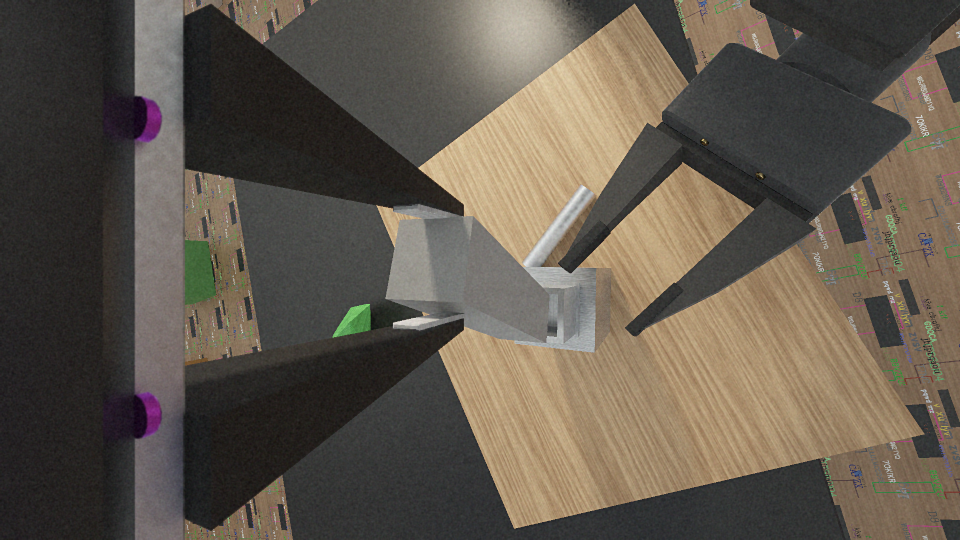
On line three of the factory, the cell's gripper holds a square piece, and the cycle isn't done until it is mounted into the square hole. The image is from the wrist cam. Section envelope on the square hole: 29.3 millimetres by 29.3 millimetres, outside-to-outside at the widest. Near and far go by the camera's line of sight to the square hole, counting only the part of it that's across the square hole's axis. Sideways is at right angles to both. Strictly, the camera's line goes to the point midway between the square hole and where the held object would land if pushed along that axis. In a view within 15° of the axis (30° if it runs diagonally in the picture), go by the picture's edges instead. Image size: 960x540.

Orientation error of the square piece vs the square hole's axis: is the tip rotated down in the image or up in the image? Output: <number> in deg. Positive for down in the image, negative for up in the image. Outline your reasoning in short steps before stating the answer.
Tip at (524, 317)
50 mm back along its center line: (497, 300)
If it were straight, that would be at (492, 329)
The difference has a component of 24.9 px up in the image
At about 2.05 px/mm, that's 24.9 / 2.05 = 12.1 mm
Its back end leans asin(12.1 / 50) = 14° that way, so its tip points down in the image
Answer: 14

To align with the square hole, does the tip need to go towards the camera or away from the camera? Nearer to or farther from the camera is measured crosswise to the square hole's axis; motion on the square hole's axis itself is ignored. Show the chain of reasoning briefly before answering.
Tip at (524, 317), square hole at (536, 314)
Gap along the axis ≈ 37.3 mm
Pushed straight in, it lands at (541, 310)
Its miss has a component of 5.5 px towards the camera
Scale that way ≈ 1.37 px/mm
Offset = 5.5 / 1.37 = 4.0 mm
Answer: Away

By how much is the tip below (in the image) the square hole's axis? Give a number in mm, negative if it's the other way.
-1.0

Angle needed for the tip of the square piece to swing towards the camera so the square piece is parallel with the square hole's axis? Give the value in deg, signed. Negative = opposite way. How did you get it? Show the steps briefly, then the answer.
Tip at (524, 317)
50 mm back along its center line: (497, 300)
If it were straight, that would be at (492, 329)
The difference has a component of 13.2 px towards the camera
At about 1.86 px/mm, that's 13.2 / 1.86 = 7.1 mm
Its back end leans asin(7.1 / 50) = 8° that way, so its tip points away from the camera
Answer: 8
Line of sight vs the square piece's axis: 18 degrees
